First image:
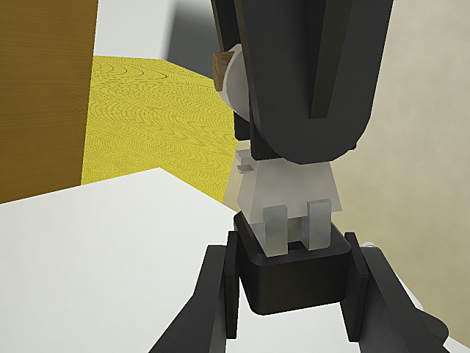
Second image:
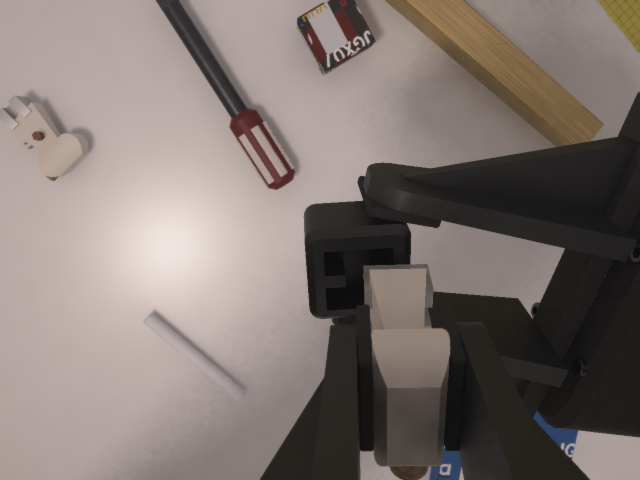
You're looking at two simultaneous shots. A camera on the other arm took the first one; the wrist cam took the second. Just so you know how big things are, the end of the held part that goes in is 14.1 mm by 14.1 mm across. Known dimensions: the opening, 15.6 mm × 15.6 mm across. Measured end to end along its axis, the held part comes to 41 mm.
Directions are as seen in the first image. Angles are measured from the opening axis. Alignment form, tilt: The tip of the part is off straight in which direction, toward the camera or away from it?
The tip is off straight by 5° toward the camera.
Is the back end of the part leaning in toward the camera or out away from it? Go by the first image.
away
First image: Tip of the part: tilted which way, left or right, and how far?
2° to the right
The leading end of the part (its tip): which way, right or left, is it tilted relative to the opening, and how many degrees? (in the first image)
Right, 2°
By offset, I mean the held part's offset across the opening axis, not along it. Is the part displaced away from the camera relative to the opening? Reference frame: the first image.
No
